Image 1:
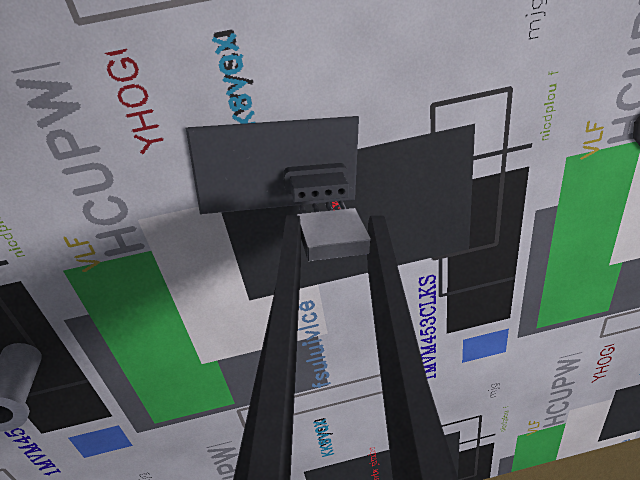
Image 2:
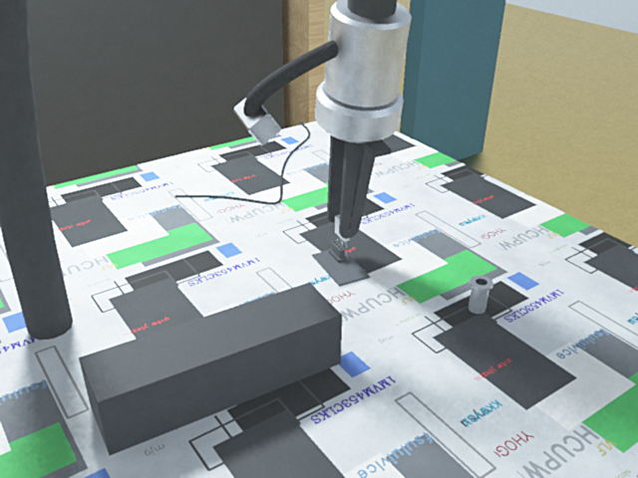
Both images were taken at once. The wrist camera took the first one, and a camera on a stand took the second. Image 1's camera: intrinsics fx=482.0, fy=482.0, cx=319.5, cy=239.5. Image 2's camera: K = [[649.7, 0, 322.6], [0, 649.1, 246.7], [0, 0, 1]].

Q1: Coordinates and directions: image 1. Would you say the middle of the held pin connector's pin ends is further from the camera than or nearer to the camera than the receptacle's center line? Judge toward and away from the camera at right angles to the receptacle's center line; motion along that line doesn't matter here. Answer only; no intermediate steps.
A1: further

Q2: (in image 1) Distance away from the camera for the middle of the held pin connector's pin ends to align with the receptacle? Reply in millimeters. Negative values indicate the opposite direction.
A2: -4.4

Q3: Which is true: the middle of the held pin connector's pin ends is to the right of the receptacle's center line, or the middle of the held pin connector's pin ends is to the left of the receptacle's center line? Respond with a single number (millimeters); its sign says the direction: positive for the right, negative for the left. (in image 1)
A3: -1.7

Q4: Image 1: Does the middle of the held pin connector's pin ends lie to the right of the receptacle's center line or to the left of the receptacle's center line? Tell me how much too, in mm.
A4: left, 1.7 mm

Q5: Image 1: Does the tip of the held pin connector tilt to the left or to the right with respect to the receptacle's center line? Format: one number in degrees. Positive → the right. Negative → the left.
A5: -1
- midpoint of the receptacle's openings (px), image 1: [321, 193]
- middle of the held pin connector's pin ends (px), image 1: [321, 204]
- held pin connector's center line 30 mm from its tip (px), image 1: [339, 250]
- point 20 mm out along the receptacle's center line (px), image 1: [332, 221]
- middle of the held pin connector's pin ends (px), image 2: [341, 244]
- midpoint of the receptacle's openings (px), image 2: [337, 245]
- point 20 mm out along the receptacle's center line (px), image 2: [338, 229]
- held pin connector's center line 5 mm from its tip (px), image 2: [342, 240]
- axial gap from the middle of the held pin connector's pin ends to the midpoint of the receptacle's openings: 0.3 mm
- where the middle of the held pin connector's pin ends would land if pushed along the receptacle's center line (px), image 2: [341, 244]
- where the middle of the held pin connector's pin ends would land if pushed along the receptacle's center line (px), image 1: [320, 204]
